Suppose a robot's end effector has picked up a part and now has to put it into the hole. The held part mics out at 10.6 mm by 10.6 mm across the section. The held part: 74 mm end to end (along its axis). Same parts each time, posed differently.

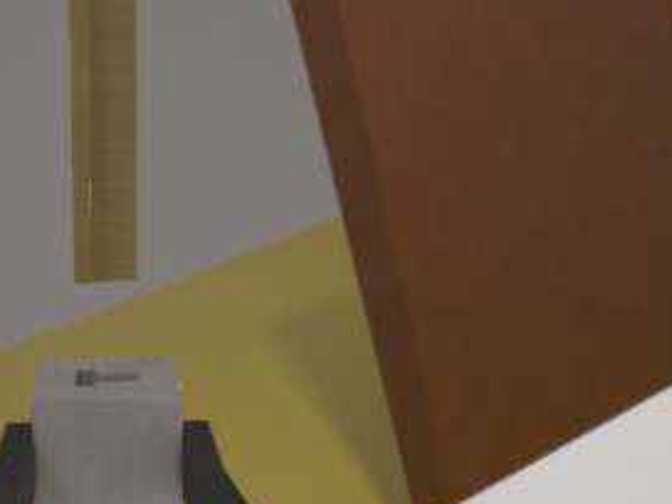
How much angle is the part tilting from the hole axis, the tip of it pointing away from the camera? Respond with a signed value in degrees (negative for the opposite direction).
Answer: 0

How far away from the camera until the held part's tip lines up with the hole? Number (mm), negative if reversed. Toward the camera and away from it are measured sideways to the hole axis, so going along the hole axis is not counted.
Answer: 0.0
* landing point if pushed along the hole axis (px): (107,376)
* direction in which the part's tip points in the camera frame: [0.00, 0.98, 0.19]
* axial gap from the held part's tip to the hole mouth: 17.4 mm

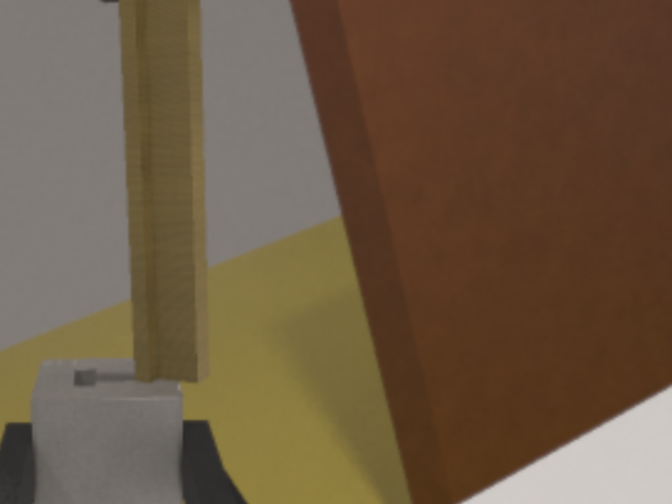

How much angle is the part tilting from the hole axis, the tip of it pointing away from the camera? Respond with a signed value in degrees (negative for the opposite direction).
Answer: 0

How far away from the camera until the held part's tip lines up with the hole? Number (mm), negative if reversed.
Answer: 1.5
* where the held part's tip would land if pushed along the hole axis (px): (176,378)
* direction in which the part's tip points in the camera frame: [0.04, 0.98, 0.19]
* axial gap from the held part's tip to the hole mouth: 0.4 mm

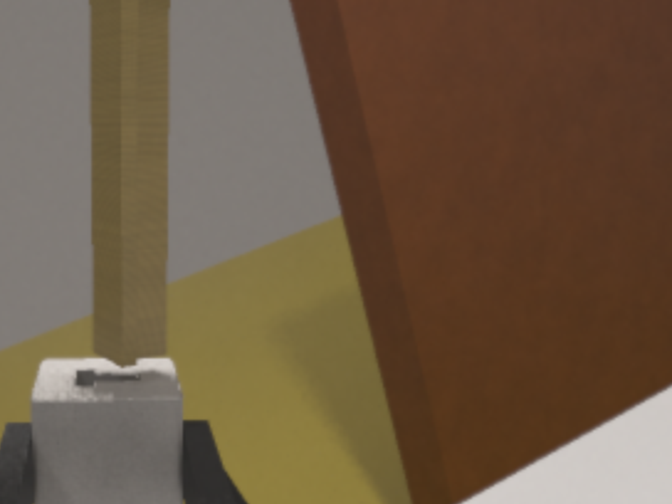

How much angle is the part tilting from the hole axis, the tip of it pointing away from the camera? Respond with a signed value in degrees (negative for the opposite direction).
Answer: 1
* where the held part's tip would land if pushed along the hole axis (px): (133,376)
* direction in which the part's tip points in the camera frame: [0.00, 0.98, 0.21]
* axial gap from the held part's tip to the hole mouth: 3.8 mm

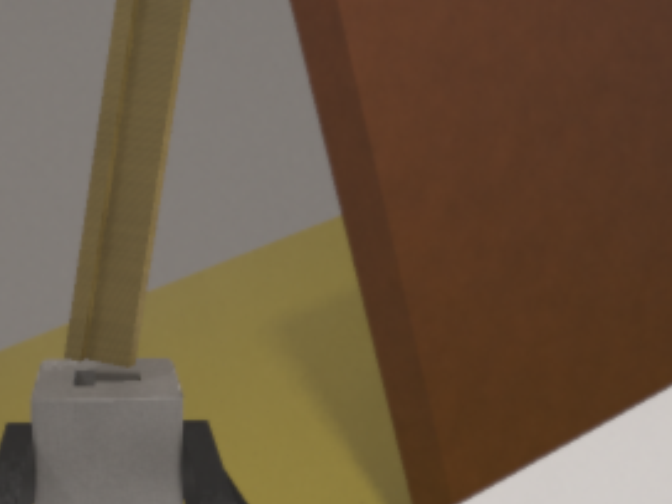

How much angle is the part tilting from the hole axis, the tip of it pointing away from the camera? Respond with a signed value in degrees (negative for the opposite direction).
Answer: -5

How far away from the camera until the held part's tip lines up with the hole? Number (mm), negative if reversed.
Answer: 2.2
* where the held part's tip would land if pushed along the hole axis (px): (103,380)
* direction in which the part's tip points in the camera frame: [-0.15, 0.98, 0.09]
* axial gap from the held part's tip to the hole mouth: 3.6 mm

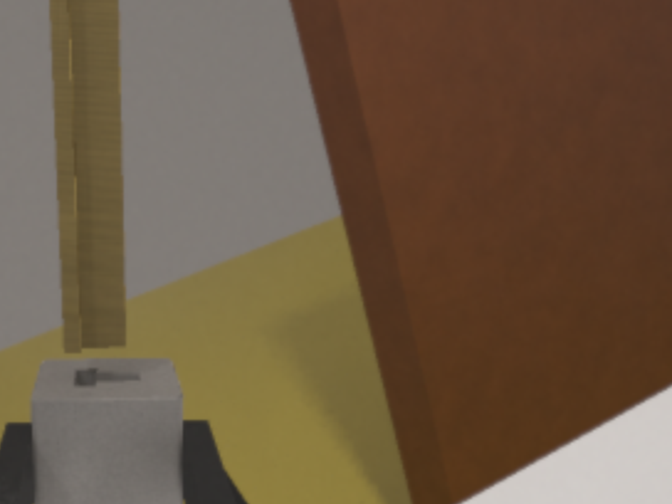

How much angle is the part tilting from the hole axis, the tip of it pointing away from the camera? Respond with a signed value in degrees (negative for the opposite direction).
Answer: 2

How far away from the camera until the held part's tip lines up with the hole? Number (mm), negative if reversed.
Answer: -1.3
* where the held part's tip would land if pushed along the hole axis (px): (96,374)
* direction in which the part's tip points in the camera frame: [0.02, 0.97, 0.23]
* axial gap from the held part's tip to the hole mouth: 5.6 mm
